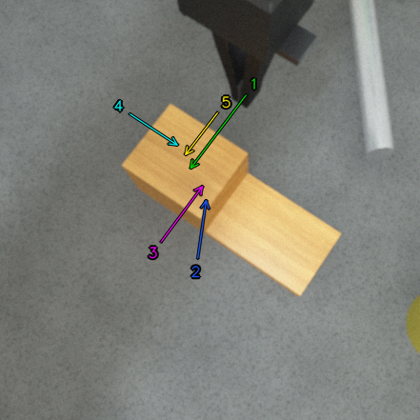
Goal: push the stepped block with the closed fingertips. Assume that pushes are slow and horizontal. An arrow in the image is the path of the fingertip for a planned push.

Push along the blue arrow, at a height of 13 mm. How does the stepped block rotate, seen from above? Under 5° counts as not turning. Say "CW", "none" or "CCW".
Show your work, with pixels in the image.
The push goes from [197, 258] to [206, 200].
In the image, it goes mostly up.
The center of mass is at [208, 186].
The push's line passes through the center of mass.
Pushing up, through the center of mass, slides it with almost no turn.
Answer: none
